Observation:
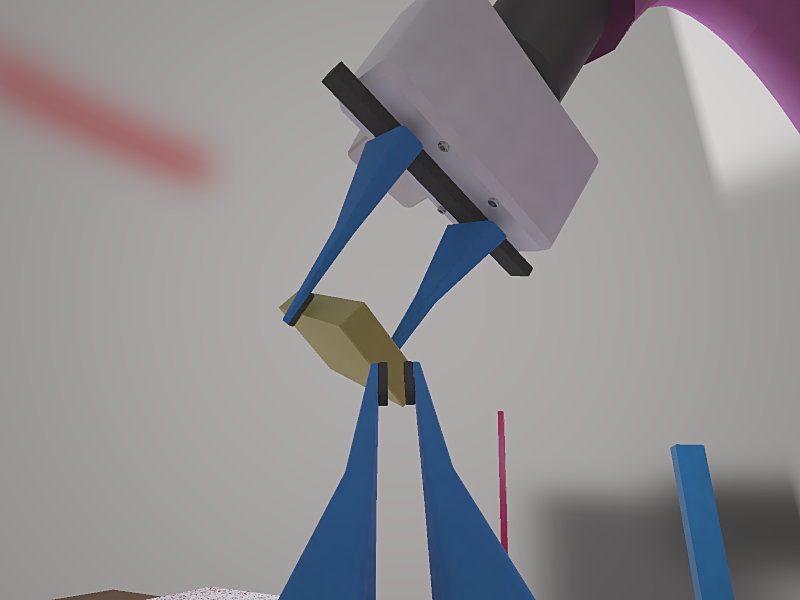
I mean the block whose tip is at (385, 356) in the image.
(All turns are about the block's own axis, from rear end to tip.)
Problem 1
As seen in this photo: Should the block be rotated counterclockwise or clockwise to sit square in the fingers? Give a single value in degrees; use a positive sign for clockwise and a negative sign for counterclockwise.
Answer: -15

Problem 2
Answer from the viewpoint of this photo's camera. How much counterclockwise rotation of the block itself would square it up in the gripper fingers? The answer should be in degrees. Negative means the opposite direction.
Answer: 15

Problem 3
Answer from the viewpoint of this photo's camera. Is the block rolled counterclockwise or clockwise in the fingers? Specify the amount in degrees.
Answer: clockwise, 15 degrees
